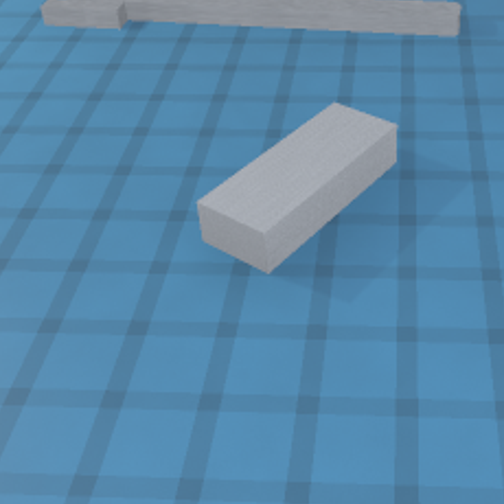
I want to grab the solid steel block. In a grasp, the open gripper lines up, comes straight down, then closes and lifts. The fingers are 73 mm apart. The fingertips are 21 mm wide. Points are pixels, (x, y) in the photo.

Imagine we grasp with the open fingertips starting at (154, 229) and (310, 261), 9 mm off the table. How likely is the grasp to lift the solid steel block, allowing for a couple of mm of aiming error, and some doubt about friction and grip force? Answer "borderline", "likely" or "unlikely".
borderline
